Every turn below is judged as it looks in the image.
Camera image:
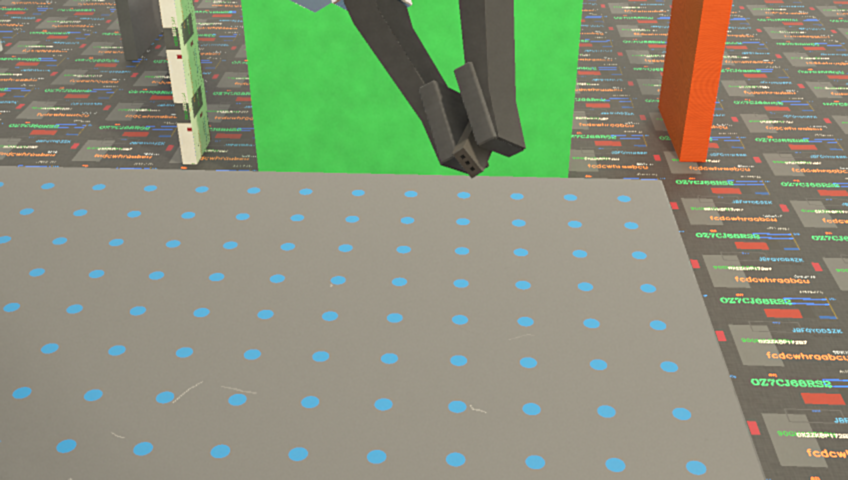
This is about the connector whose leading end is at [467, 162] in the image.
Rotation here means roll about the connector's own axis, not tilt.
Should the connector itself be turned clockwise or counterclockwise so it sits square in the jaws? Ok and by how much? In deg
clockwise, 8 degrees
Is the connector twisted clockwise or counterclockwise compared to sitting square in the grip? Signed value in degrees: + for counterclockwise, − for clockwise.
8
